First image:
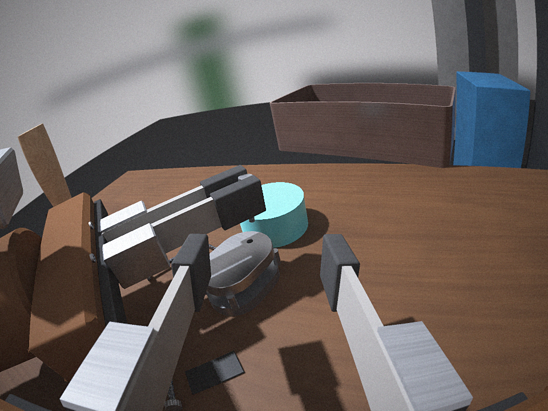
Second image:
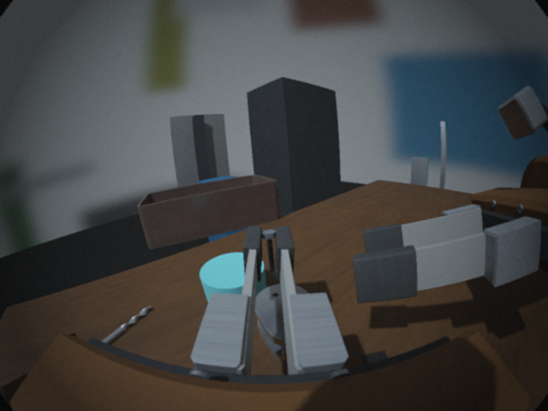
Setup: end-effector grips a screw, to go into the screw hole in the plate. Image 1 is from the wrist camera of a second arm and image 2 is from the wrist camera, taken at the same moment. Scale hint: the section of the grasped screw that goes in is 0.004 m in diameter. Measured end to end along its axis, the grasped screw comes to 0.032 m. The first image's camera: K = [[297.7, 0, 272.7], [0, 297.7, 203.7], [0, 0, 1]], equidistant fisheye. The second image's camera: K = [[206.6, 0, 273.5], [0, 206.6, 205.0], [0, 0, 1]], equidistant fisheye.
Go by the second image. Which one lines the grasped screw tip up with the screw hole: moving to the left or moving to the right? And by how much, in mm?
right, 0.4 mm
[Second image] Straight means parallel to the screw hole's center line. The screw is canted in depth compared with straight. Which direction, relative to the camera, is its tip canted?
Toward the camera
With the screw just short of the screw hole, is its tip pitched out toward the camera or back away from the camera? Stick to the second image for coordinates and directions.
Out toward the camera
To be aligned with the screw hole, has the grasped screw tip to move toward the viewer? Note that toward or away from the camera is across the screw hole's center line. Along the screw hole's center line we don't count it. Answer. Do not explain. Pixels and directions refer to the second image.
yes
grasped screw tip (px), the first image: (252, 221)
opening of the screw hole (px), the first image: (249, 240)
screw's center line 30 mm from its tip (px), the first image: (246, 179)
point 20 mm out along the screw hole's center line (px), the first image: (242, 217)
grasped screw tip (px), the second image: (272, 275)
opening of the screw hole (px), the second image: (275, 294)
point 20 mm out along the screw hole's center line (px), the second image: (273, 271)
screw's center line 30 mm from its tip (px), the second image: (268, 234)
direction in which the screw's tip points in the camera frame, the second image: [0.09, 0.98, 0.17]
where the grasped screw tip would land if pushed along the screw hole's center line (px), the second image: (274, 289)
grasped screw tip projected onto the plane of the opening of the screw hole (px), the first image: (256, 237)
